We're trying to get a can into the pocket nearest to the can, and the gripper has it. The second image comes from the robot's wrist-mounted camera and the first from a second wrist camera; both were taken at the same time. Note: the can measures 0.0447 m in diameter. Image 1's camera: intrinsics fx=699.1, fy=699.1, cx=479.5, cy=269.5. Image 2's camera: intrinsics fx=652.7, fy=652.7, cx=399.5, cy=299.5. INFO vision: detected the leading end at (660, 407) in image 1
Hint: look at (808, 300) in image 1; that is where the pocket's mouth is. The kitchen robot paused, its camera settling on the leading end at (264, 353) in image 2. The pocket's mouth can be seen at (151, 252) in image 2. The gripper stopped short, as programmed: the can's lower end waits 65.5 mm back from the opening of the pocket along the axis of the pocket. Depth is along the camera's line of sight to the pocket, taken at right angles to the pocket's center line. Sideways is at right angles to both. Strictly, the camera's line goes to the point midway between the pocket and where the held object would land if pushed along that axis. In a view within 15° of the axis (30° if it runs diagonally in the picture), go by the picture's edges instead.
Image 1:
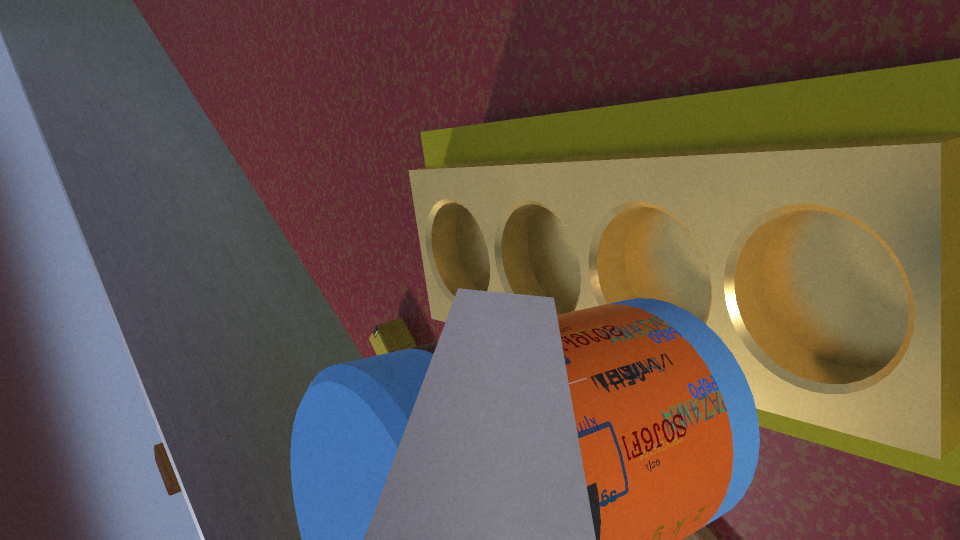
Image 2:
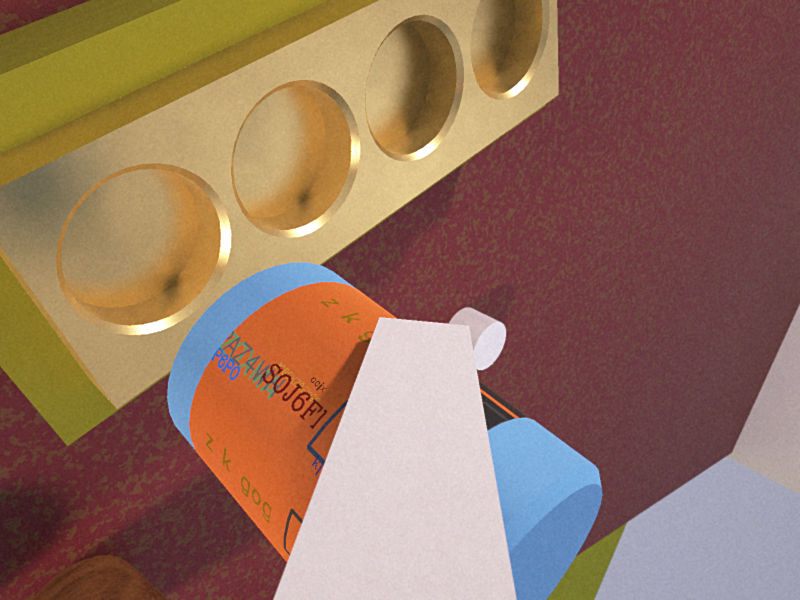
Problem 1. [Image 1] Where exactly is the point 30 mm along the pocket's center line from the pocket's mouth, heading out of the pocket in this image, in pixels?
(738, 332)

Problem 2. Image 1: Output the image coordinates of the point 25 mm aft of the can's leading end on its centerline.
(572, 441)

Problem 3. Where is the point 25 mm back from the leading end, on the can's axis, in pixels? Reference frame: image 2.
(338, 424)

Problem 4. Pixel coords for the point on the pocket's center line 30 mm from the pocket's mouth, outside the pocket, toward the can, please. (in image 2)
(207, 291)

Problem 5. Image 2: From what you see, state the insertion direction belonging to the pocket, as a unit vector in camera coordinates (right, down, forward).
[-0.70, -0.37, 0.61]

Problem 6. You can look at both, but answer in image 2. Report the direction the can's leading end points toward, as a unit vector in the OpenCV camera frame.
[-0.68, -0.48, 0.56]

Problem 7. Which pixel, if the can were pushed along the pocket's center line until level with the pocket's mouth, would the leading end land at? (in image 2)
(125, 251)

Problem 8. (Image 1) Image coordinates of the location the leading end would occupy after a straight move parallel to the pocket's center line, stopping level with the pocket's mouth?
(832, 319)

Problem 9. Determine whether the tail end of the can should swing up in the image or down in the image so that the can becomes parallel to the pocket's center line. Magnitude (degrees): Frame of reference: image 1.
4° down

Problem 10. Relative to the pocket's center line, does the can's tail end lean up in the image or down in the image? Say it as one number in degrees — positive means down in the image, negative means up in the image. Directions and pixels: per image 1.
-4

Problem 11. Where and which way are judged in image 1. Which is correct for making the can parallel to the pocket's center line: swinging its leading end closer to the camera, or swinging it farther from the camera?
Closer

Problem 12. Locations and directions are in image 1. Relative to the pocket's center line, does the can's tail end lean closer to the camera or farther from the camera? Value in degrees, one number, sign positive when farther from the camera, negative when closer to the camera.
-6

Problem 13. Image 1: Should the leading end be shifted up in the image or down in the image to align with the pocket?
Up

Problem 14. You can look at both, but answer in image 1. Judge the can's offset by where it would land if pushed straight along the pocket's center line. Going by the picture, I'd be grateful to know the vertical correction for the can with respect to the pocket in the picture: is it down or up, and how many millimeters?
Up, 7 mm

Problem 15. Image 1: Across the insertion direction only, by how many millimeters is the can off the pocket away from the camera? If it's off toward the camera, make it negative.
-3 mm

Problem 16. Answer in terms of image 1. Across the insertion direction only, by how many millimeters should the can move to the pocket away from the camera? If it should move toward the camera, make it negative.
+3 mm

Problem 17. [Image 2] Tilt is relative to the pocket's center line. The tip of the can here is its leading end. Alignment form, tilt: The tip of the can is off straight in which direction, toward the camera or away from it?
The tip is off straight by 5° toward the camera.
